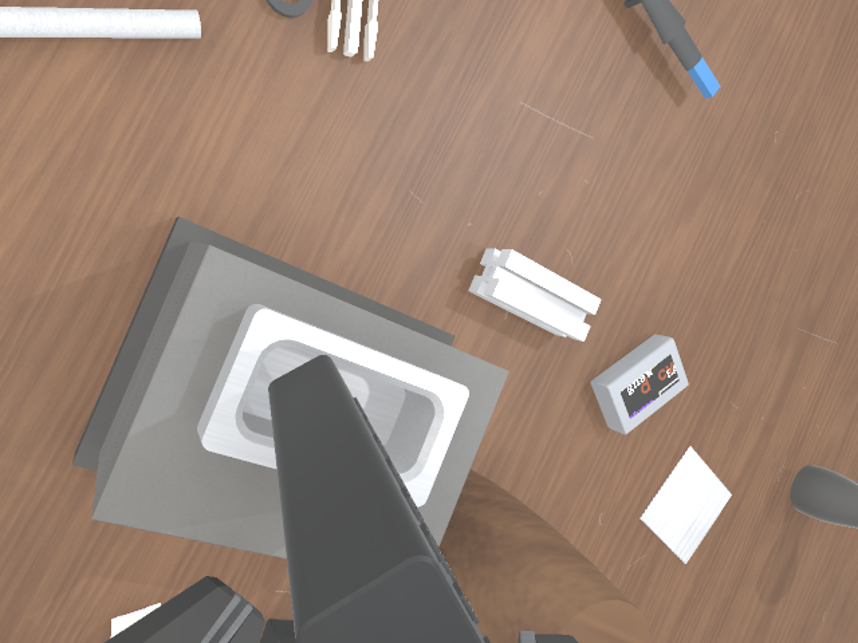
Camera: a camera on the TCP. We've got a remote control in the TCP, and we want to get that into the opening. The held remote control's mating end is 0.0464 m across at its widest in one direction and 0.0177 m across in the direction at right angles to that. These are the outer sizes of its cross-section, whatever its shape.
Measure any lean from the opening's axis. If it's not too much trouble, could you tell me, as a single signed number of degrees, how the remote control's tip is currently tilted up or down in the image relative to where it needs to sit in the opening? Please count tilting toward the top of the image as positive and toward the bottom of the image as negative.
+3.0°
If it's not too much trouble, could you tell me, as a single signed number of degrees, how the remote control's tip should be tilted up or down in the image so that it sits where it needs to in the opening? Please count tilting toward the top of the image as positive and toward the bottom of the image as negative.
-3.0°
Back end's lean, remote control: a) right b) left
b
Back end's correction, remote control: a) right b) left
a
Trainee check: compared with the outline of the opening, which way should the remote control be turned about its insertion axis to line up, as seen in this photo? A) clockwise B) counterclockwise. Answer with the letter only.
B
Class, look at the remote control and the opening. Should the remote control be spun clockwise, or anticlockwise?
anticlockwise
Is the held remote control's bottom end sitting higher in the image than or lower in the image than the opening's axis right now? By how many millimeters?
Lower, 5.9 mm
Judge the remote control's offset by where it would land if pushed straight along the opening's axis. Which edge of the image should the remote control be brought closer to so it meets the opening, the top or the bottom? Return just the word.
top
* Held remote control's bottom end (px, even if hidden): [338, 441]
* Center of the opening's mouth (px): [347, 415]
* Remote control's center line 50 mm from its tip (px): [375, 540]
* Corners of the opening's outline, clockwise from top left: [273, 341], [443, 403], [412, 480], [236, 429]
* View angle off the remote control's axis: 23.2°
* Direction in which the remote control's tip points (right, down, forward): [-0.27, -0.19, 0.94]
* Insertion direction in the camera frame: [-0.43, -0.13, 0.89]
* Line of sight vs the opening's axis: 24.4°
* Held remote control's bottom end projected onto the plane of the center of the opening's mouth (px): [336, 438]
